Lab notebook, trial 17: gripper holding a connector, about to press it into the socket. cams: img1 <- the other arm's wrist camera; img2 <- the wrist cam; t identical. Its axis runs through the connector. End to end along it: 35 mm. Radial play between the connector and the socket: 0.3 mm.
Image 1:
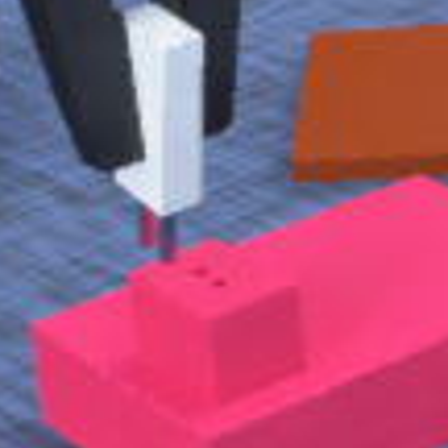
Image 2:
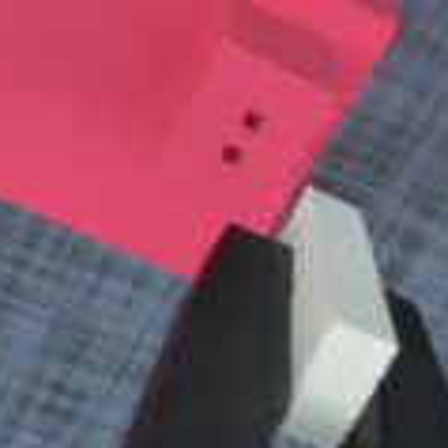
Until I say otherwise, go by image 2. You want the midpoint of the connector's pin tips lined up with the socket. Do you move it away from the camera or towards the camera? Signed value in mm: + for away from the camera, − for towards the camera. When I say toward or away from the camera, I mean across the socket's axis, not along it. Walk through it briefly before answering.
Image 2: tip at (301, 200), socket at (241, 139)
Image 1: tip at (157, 253), socket at (211, 275)
Let g be the gap along the axis, d the offset away from image 2's camera, and s the offset to the right in image 2
s ≈ 7.0 mm
In image 2 it looks 6.3 mm out along the axis: 0.53 g + 0.85 d - 0.04 s = 6.3
In image 1 it looks 3.6 mm out along the axis: 0.9 g + 0.22 d - 0.37 s = 3.6
Solving: g = 5.9 mm, d = 4.1 mm
So: -4.1
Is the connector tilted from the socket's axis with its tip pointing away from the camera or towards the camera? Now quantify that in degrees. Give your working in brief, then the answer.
Tip at (301, 200)
30 mm back along its center line: (328, 354)
If it were straight, that would be at (305, 401)
The difference has a component of 43.2 px towards the camera
At about 8.99 px/mm, that's 43.2 / 8.99 = 4.8 mm
Its tail end leans asin(4.8 / 30) = 9° that way, so its tip points away from the camera
So: Away, 9 degrees
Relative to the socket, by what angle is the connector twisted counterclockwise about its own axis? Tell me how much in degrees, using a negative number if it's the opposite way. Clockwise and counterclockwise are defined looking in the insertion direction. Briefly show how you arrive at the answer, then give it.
Across its tip, its midline runs from (295, 197) to (307, 203)
Matched to the socket, that would run from (295, 197) to (307, 203)
So it's rolled about 0°
So: 0
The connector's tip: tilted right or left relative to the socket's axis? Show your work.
Tip at (301, 200)
30 mm back along its center line: (328, 354)
If it were straight, that would be at (305, 401)
The difference has a component of 20.9 px right
At about 11.38 px/mm, that's 20.9 / 11.38 = 1.8 mm
Its tail end leans asin(1.8 / 30) = 3° that way, so its tip points left
So: Left
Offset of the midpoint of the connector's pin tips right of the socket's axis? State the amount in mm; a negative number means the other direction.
7.0
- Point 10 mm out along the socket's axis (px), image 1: (204, 209)
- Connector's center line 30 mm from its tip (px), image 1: (158, 59)
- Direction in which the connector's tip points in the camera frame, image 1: [0.02, 0.86, 0.50]
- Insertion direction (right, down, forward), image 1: [0.13, 0.92, 0.38]
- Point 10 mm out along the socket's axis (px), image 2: (238, 190)
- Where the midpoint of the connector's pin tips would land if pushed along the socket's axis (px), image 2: (301, 170)
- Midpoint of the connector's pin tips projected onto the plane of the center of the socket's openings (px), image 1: (161, 292)
